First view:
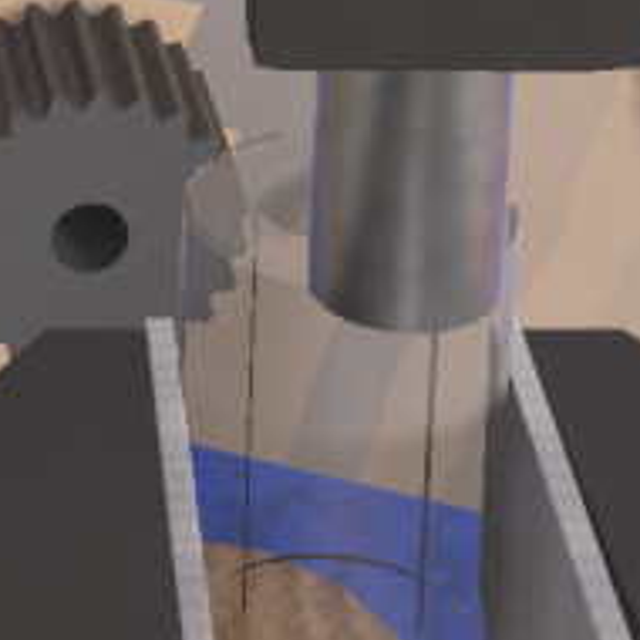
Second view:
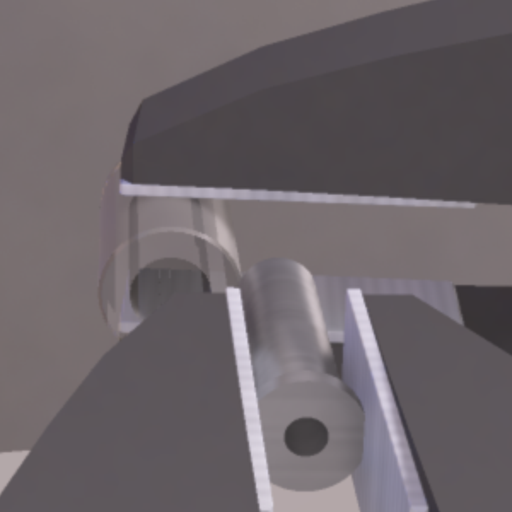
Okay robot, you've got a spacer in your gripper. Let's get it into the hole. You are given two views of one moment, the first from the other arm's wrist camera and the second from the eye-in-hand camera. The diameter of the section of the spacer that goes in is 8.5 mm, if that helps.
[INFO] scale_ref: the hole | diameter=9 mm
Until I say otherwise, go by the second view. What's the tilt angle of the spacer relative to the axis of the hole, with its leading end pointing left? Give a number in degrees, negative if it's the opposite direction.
0

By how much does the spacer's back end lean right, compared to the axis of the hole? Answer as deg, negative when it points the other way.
0

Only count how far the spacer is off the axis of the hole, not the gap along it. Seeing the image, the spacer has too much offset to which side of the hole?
The right

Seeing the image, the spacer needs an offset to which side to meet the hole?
The left
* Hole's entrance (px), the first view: (349, 200)
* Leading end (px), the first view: (403, 285)
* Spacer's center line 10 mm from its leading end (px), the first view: (413, 80)
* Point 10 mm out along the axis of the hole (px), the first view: (358, 8)
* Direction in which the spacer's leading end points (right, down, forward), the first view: [0.00, 0.94, 0.35]
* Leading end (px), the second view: (277, 293)
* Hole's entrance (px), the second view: (170, 295)
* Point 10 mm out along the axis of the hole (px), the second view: (173, 336)
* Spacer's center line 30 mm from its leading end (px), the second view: (305, 433)
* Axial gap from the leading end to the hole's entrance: 1.8 mm
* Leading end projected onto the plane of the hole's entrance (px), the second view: (275, 286)
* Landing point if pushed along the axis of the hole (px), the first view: (401, 321)
